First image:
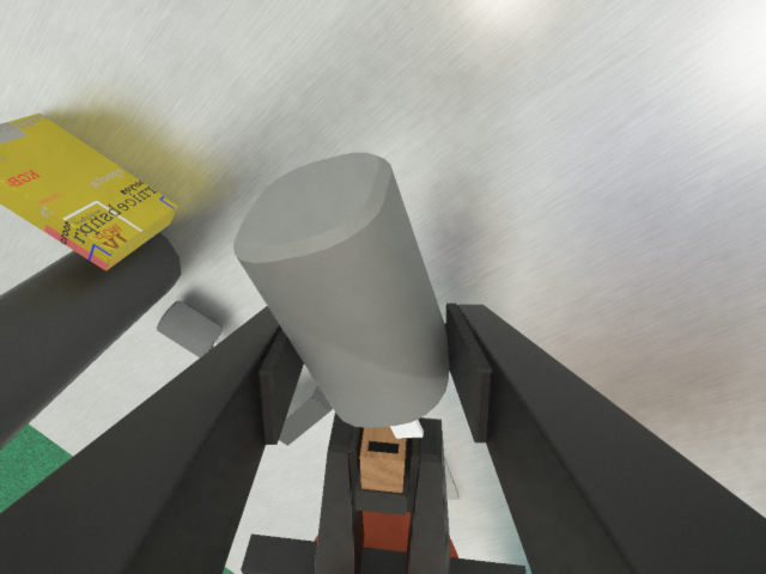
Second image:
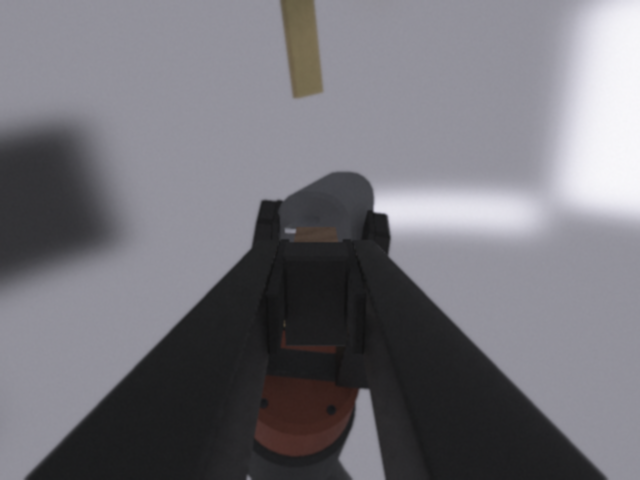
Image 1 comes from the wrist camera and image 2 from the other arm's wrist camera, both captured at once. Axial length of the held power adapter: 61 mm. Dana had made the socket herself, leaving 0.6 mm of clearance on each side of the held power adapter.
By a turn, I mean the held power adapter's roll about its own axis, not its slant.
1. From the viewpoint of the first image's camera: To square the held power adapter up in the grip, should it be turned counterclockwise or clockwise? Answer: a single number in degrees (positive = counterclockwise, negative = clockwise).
9
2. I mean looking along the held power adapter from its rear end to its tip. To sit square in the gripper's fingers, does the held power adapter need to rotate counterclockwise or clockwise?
counterclockwise
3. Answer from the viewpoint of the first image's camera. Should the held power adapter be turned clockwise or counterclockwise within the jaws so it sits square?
counterclockwise
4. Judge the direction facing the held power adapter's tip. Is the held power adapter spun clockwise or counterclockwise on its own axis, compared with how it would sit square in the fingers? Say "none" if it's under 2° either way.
counterclockwise
